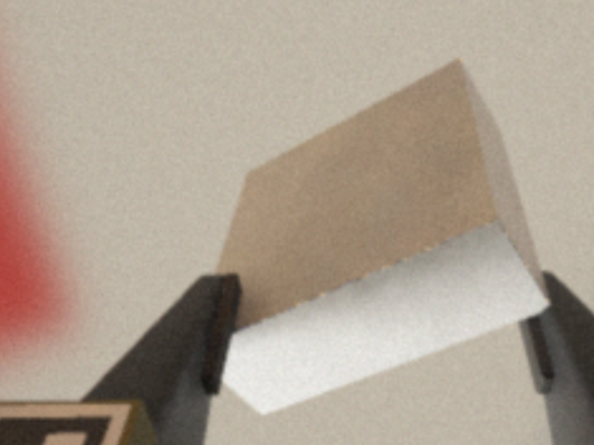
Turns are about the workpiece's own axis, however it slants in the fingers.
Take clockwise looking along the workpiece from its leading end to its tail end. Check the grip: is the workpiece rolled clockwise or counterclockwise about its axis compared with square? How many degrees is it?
31° clockwise
